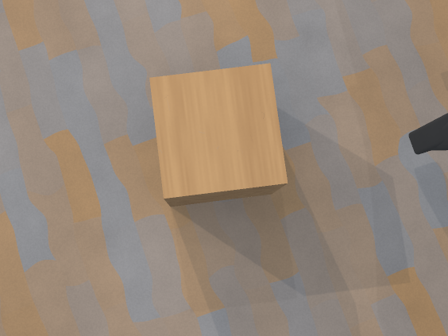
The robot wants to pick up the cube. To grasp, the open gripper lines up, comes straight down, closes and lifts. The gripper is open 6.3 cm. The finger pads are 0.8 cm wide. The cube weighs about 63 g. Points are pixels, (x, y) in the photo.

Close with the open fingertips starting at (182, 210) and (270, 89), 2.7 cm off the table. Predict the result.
A finger hits the cube on the way in.
